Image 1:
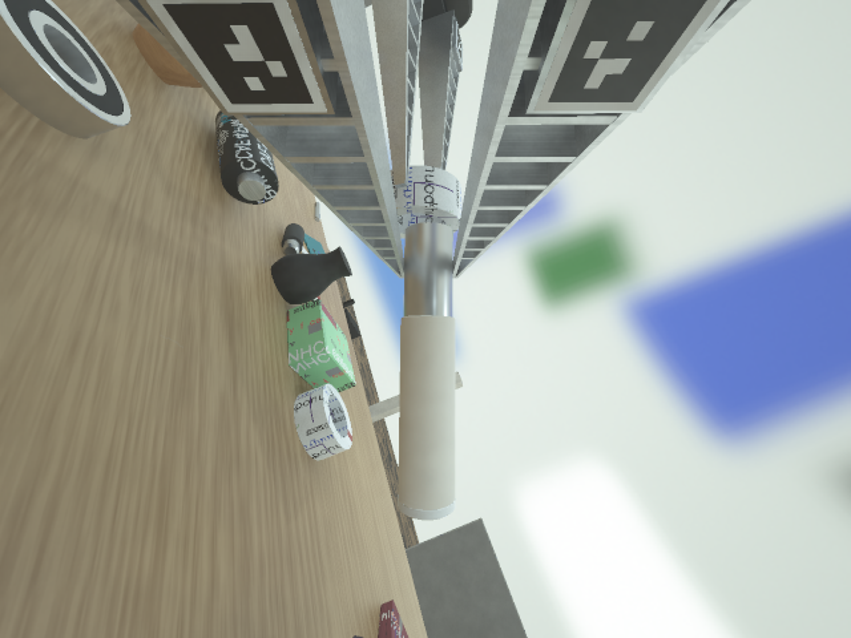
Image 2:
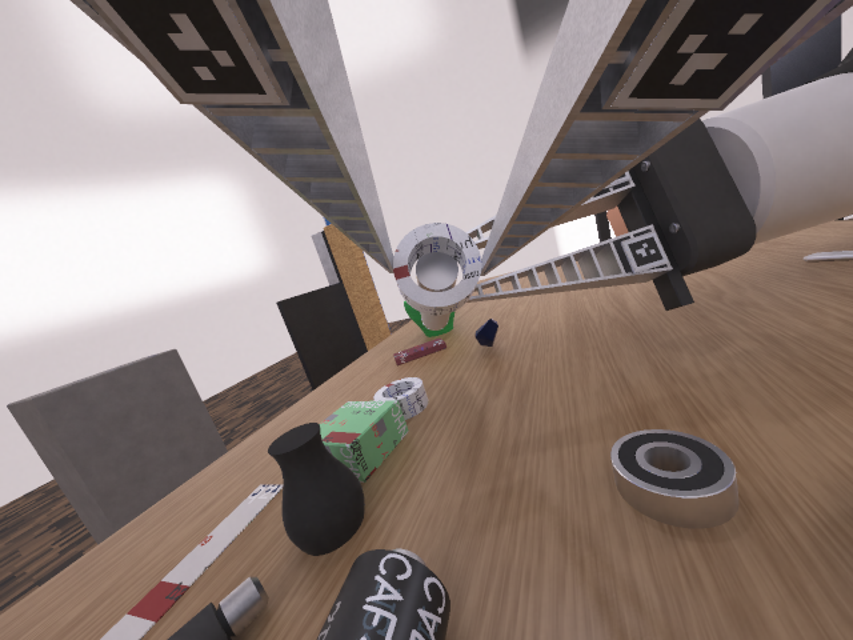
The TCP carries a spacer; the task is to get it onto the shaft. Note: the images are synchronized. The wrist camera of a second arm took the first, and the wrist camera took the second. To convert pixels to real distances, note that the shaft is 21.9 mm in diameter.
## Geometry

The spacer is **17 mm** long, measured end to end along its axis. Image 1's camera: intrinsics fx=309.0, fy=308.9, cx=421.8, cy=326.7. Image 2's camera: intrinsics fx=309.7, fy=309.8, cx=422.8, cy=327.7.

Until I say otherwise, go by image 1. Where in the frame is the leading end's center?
(418, 225)

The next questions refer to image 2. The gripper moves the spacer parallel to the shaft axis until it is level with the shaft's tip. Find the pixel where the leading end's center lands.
(436, 279)

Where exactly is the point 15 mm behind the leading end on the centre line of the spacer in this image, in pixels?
(437, 265)

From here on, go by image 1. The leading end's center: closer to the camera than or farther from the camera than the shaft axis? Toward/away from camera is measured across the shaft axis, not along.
Farther

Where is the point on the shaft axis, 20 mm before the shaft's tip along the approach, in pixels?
(429, 189)

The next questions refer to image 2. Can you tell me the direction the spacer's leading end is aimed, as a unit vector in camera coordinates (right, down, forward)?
[0.03, 0.18, 0.98]

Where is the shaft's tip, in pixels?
(437, 269)

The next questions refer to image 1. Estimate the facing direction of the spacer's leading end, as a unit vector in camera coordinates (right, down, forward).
[-0.02, 1.00, -0.06]

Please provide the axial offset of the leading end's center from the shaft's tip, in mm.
4 mm

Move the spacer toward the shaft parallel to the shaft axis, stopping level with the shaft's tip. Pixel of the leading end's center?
(417, 233)

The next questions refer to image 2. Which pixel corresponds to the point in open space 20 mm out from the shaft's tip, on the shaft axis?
(437, 253)

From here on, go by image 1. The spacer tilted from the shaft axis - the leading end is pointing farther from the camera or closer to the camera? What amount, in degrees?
0°

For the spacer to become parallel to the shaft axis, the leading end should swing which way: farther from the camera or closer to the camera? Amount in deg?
0°

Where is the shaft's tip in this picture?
(428, 231)

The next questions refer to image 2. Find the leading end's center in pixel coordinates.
(436, 276)

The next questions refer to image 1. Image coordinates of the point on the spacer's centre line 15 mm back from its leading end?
(418, 193)
